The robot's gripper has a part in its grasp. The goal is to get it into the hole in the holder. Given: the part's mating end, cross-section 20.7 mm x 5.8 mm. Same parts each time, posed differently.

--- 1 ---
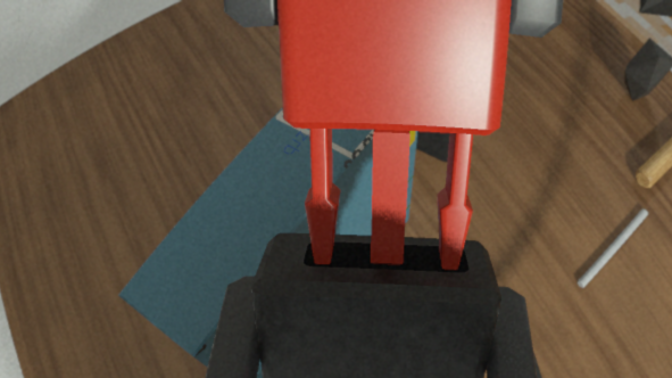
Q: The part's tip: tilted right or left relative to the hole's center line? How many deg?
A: 0°

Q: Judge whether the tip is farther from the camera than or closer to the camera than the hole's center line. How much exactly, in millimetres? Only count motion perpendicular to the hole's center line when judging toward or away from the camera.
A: 0.0 mm

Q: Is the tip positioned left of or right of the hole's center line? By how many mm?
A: 0.0 mm

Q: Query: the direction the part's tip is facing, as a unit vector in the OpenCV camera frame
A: [0.02, 0.79, 0.61]

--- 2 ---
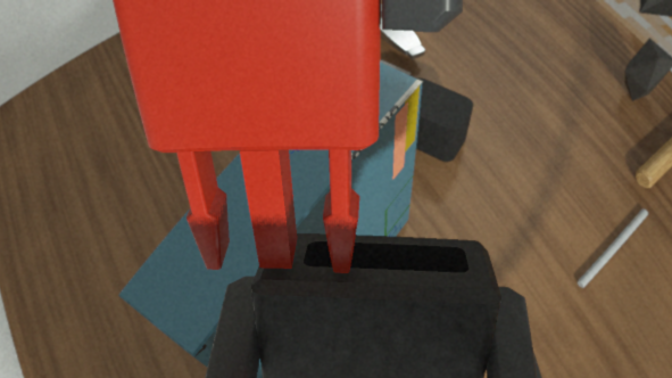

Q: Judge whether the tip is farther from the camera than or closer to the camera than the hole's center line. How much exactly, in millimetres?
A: 1.1 mm closer

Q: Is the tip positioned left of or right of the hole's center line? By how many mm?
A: 14.1 mm left

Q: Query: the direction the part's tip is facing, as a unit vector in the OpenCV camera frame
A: [0.03, 0.64, 0.77]

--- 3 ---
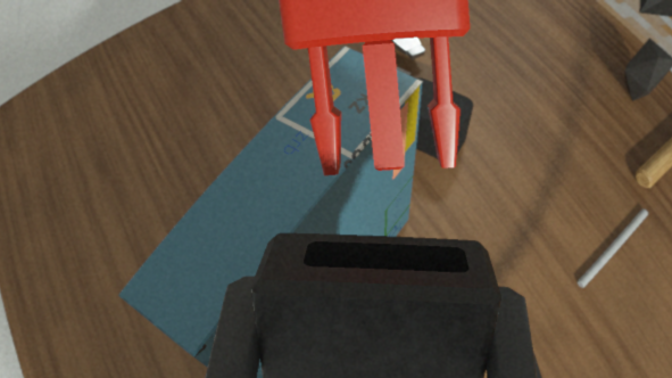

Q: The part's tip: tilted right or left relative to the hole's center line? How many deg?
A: 6° right

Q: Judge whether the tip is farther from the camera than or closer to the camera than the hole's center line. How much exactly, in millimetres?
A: 11.7 mm farther

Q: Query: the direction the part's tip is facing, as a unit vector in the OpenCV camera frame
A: [0.12, 0.85, 0.51]

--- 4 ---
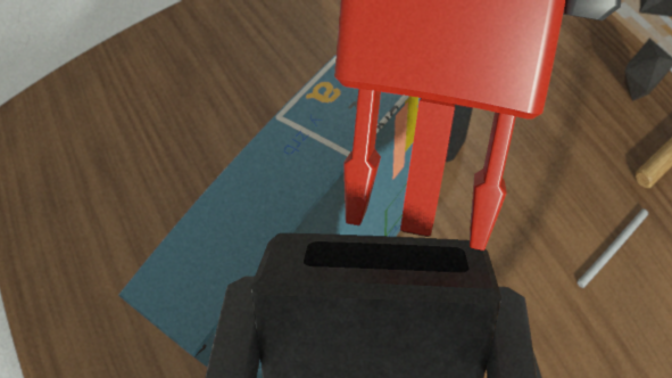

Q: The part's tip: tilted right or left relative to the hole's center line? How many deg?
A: 5° left

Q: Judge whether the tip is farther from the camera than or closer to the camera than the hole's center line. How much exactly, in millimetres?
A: 2.9 mm farther

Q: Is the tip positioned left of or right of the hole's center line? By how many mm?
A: 3.8 mm right

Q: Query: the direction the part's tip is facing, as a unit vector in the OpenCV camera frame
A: [-0.07, 0.79, 0.61]

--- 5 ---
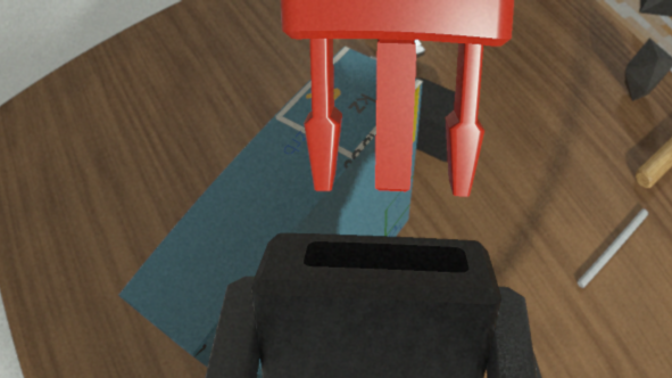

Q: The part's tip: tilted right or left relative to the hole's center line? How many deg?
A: 0°

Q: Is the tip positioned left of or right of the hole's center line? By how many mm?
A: 0.3 mm right

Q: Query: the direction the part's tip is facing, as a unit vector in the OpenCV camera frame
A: [0.02, 0.79, 0.61]
